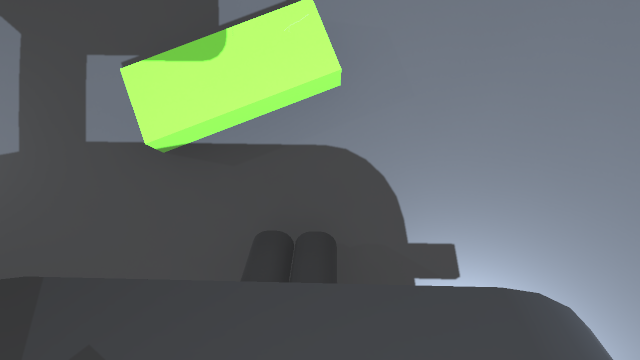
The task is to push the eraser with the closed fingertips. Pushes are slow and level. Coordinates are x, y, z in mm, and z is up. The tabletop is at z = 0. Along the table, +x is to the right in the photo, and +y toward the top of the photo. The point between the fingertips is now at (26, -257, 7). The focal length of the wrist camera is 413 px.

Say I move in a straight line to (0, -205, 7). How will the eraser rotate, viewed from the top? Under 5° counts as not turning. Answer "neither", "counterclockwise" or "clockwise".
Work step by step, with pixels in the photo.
The push goes from (294, 244) to (213, 73).
In the photo, it goes mostly up.
The center of mass is at (235, 77).
The push's line passes left of the center of mass.
Pushing up, left of the center of mass, turns it clockwise.
Answer: clockwise
